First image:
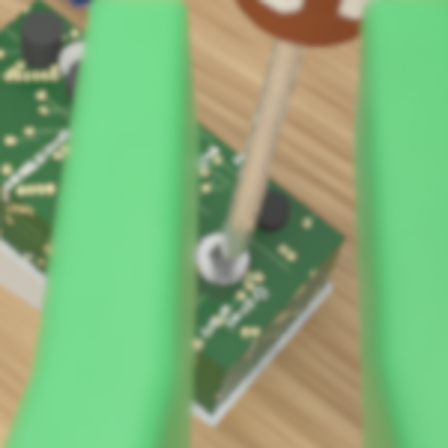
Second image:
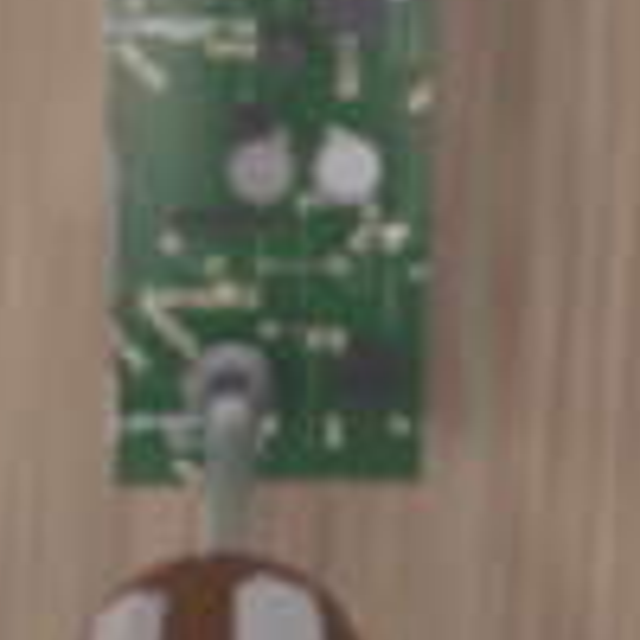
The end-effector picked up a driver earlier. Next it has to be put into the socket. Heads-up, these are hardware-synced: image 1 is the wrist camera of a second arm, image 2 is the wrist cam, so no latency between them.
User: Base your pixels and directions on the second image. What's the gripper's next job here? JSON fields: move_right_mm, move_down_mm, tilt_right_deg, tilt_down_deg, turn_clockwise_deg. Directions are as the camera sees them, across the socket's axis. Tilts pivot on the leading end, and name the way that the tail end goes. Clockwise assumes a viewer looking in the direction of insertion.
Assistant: {"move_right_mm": 0.0, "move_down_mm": -1.3, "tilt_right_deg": 1, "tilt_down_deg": 0, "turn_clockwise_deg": 0}
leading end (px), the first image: [233, 248]
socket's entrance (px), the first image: [222, 256]
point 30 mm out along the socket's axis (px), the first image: [251, 157]
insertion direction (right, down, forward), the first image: [-0.15, 0.60, 0.79]
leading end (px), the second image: [231, 413]
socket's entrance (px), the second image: [230, 389]
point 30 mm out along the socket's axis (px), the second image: [234, 477]
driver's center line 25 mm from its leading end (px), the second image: [229, 489]
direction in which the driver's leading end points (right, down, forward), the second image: [0.02, -0.35, 0.94]
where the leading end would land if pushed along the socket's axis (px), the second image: [231, 402]
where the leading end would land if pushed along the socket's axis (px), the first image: [229, 261]
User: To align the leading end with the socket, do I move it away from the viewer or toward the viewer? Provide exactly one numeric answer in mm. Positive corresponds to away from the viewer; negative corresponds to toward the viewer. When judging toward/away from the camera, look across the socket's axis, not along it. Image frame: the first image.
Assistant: +0.5
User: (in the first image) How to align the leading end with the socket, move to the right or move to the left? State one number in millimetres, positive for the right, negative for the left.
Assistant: -1.2
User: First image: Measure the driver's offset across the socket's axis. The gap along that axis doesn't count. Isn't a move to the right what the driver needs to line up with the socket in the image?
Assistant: No
